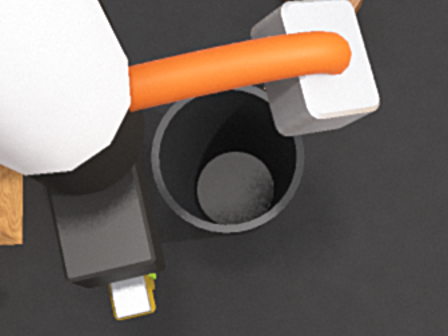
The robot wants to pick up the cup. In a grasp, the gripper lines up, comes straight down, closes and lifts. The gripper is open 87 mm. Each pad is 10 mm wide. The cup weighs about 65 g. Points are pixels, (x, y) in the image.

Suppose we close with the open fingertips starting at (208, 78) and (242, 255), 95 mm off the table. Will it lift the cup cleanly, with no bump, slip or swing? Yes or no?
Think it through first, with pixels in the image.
Way in: clear.
The fingers overlap it by 8 mm from their tips.
Width at the pads: 70 mm
Once gripped, the pads press on it head-on.
Weight: about 65 g
Center of mass: (232, 175), 3 mm horizontally from the middle of where it's gripped
The pads can hold that.
Answer: Yes
